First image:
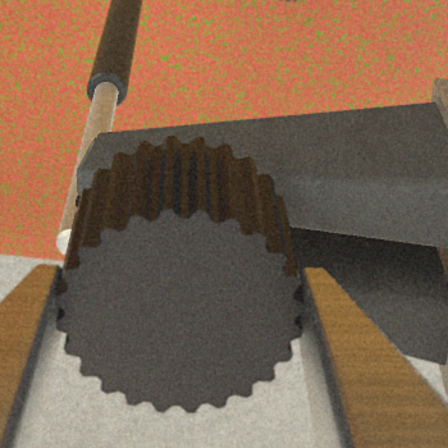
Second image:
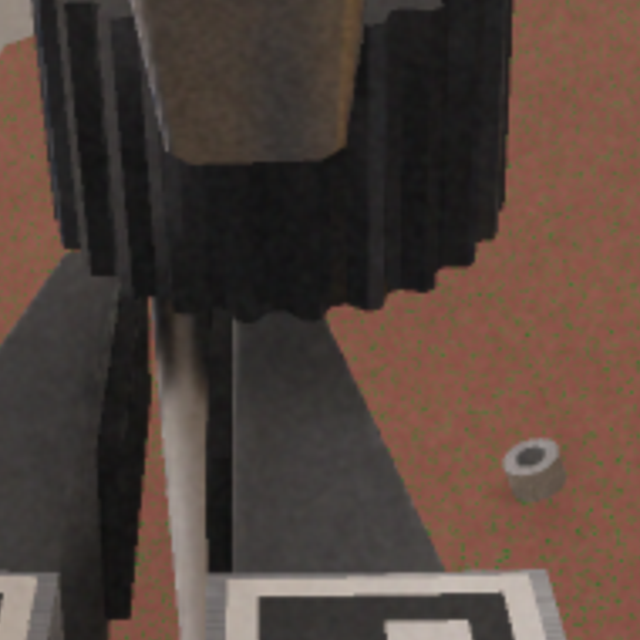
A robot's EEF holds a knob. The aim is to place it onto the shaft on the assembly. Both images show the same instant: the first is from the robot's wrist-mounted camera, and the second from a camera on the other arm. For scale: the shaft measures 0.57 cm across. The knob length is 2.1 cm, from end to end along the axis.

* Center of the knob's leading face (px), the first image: (181, 231)
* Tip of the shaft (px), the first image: (72, 245)
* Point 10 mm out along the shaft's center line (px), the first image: (64, 281)
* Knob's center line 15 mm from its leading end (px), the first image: (180, 291)
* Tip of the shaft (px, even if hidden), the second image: (173, 187)
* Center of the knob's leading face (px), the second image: (278, 197)
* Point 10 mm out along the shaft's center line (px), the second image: (166, 85)
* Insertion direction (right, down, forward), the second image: [0.04, 0.88, 0.47]
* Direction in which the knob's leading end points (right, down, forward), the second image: [0.04, 0.88, 0.47]
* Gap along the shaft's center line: 9.1 mm
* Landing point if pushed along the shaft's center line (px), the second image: (281, 298)
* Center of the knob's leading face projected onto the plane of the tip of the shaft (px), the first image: (182, 200)
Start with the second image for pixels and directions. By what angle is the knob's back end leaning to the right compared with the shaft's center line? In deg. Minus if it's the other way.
0.0
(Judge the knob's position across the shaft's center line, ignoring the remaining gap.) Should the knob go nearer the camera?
No
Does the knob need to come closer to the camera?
No.
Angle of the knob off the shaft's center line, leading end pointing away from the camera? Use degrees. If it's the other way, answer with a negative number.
0.0
